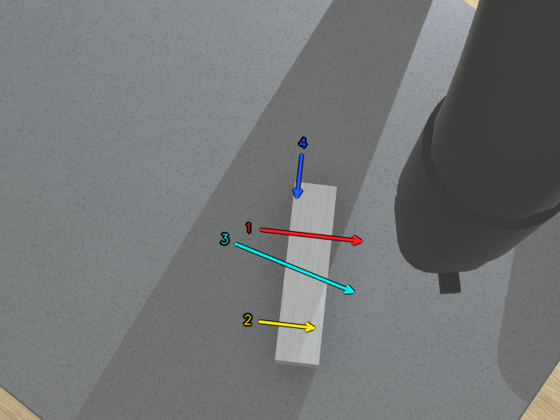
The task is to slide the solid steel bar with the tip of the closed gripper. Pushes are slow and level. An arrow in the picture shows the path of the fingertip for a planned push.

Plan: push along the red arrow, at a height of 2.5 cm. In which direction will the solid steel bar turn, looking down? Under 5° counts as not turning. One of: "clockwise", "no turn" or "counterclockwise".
clockwise
